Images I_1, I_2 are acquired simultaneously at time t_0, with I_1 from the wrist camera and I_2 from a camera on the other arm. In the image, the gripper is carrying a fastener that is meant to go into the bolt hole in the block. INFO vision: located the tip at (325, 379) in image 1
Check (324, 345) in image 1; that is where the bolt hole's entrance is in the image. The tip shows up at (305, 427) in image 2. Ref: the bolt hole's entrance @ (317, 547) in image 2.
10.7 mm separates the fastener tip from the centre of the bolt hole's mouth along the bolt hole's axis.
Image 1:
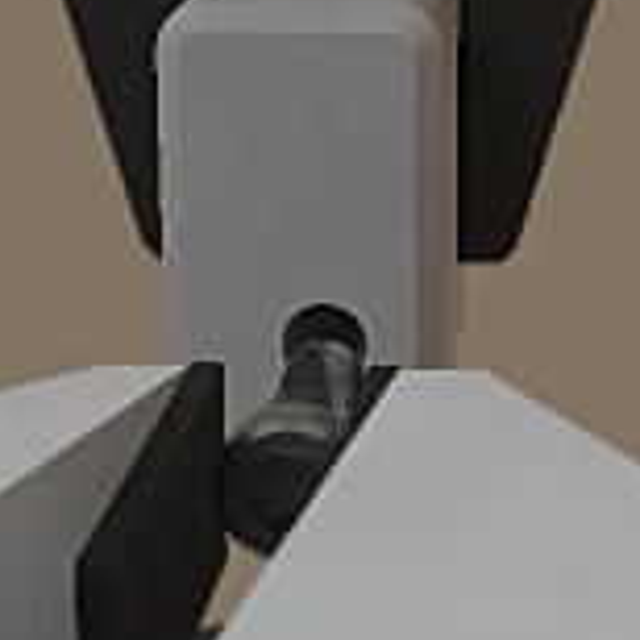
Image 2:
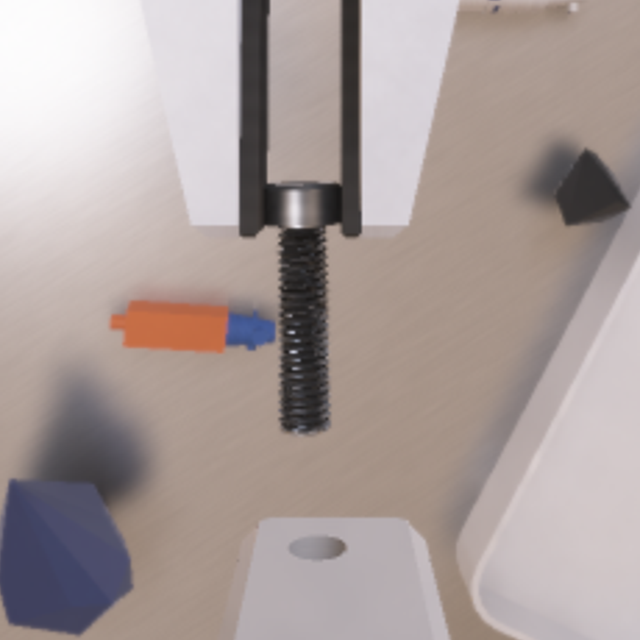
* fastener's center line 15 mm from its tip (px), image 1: (302, 451)
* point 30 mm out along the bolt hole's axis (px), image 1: (265, 506)
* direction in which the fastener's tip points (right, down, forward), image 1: [0.04, -0.20, 0.98]
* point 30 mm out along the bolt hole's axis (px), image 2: (318, 216)
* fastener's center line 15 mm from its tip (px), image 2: (302, 263)
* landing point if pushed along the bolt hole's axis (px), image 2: (304, 552)
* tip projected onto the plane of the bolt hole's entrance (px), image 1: (342, 330)

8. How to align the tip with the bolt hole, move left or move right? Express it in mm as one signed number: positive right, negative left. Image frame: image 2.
1

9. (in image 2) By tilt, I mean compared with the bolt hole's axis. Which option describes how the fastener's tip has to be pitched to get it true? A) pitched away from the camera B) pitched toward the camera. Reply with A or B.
B

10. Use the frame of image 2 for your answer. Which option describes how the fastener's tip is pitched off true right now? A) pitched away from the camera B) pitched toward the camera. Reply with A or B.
A

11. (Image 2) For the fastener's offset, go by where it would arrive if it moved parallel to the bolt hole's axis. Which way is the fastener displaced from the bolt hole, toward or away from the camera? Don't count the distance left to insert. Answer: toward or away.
toward

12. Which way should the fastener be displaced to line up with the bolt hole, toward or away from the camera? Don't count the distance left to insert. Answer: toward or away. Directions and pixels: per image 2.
away
